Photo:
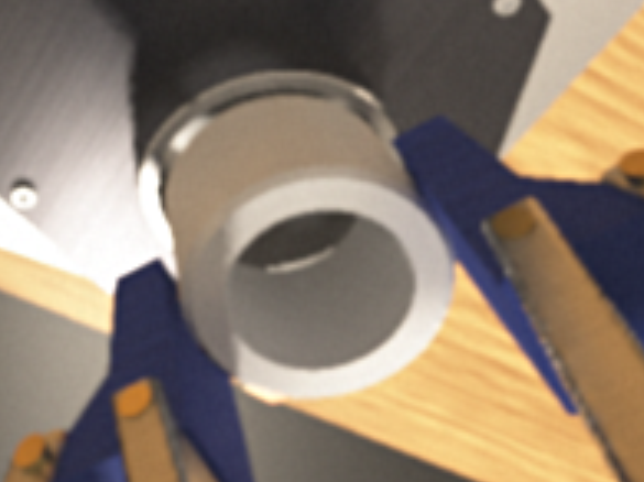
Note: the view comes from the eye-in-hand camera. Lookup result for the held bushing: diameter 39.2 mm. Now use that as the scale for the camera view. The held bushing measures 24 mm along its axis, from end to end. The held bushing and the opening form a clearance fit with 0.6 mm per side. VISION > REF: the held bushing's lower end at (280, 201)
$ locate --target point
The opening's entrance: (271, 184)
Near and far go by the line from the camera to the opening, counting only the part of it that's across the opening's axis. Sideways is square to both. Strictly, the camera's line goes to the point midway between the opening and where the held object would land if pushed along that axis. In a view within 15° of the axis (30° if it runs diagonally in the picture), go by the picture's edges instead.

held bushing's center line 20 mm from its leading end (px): (313, 276)
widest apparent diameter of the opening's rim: 234 px
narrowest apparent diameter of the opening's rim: 176 px
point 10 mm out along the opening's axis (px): (285, 225)
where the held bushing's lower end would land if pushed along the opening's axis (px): (274, 183)
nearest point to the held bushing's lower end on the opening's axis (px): (277, 202)
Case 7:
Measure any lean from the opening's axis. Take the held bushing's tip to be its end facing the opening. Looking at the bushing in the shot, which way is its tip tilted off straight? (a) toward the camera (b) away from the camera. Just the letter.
b
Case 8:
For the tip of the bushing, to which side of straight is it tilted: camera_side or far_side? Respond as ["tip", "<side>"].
["tip", "far_side"]
